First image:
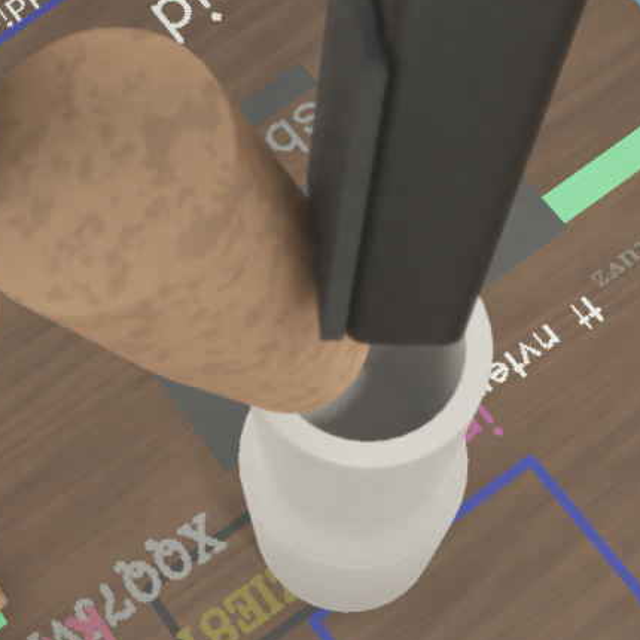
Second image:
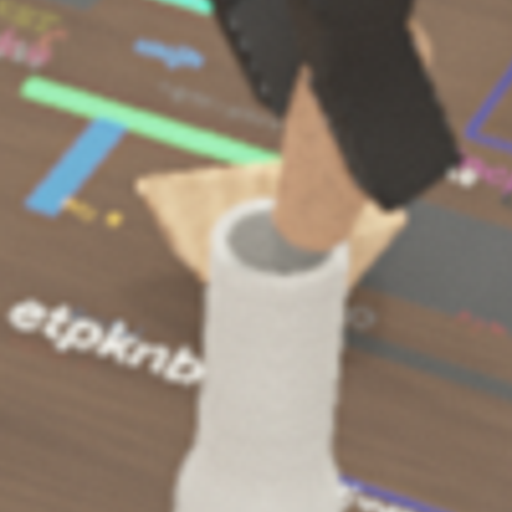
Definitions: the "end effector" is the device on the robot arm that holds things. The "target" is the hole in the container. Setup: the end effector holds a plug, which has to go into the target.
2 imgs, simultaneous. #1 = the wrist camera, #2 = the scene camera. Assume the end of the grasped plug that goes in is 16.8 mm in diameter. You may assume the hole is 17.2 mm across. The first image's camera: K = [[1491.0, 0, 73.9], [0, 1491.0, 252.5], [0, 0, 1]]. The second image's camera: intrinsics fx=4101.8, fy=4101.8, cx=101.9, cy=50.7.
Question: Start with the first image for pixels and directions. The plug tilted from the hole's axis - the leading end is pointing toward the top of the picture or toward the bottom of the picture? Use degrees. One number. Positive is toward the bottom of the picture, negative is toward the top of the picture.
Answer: 0
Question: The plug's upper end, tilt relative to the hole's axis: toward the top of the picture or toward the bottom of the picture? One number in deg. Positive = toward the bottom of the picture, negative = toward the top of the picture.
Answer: 0
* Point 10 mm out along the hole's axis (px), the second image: [284, 190]
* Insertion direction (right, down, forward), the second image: [-0.04, 0.81, 0.58]
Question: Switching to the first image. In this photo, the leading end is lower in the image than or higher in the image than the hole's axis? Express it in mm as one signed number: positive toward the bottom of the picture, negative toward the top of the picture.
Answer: 1
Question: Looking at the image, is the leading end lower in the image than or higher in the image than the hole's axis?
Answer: Lower
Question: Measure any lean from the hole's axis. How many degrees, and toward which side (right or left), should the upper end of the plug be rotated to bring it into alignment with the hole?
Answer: 16° to the right
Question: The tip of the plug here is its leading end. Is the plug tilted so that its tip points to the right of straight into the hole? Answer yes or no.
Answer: yes
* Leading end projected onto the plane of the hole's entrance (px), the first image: [293, 361]
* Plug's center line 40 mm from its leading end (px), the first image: [97, 174]
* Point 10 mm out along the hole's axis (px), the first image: [369, 313]
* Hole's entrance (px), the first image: [365, 344]
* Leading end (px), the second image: [312, 217]
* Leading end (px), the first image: [292, 336]
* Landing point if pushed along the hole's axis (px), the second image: [308, 261]
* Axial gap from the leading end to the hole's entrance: 9 mm
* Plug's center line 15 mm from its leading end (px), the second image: [333, 157]
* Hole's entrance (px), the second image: [280, 241]
